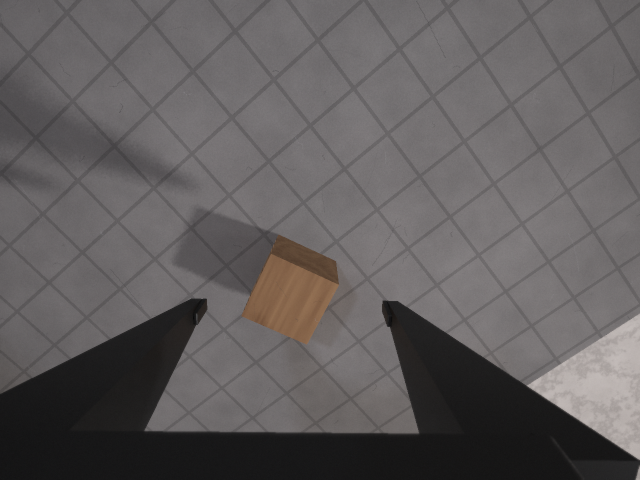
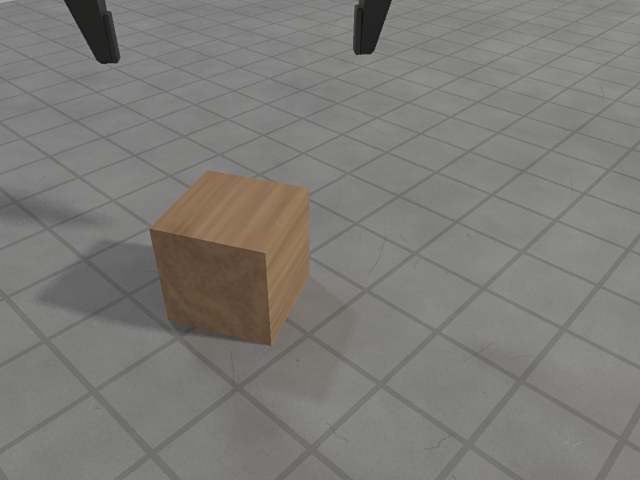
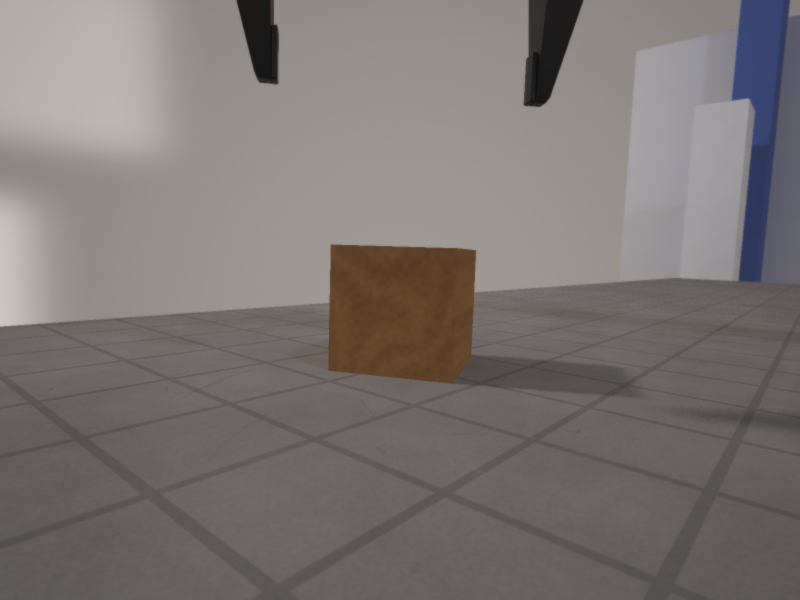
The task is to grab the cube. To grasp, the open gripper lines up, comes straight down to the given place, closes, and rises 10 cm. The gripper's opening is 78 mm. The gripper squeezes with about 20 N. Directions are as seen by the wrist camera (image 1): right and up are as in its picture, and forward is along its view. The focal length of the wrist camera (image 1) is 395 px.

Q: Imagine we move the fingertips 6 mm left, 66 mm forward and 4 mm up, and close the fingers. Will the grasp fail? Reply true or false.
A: false

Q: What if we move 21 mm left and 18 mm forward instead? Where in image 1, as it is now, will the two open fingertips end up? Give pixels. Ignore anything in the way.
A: [175, 297] and [334, 299]

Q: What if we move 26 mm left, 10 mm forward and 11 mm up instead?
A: [159, 277] and [324, 279]
